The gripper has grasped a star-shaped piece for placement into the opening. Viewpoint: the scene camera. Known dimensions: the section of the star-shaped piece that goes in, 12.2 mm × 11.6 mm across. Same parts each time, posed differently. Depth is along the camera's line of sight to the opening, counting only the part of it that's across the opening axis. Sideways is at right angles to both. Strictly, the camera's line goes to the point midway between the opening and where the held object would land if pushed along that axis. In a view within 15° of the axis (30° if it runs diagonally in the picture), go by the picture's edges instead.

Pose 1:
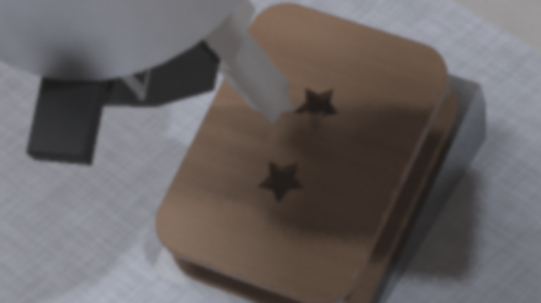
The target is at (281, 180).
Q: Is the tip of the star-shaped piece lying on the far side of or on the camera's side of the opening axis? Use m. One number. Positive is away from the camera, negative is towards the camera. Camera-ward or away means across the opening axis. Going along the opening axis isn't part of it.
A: 0.0130
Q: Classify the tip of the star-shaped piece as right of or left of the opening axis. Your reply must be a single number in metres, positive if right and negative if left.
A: 0.0077
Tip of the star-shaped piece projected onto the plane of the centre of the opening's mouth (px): (288, 129)

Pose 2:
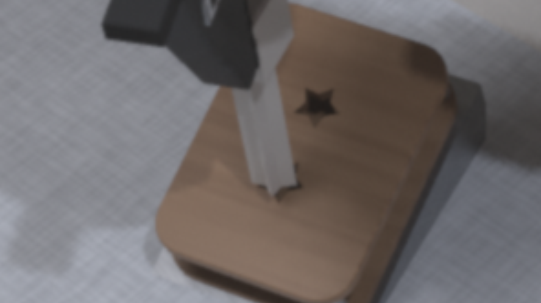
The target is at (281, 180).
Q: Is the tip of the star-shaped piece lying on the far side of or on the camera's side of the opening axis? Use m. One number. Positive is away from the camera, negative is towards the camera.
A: -0.0010
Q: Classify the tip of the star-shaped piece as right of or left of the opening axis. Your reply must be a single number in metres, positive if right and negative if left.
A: -0.0013
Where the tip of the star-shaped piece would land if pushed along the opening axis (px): (278, 185)

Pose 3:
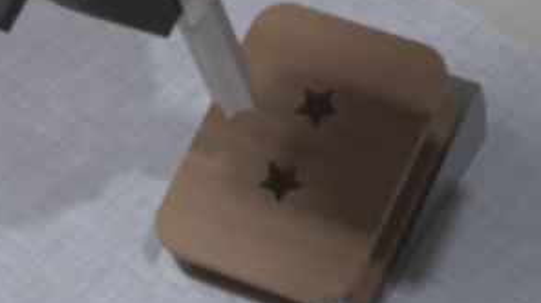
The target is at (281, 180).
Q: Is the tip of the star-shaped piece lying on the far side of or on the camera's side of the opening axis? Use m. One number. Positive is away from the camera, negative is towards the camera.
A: 0.0112
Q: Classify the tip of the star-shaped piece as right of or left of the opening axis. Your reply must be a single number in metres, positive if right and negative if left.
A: -0.0007
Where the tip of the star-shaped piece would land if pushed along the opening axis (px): (262, 148)
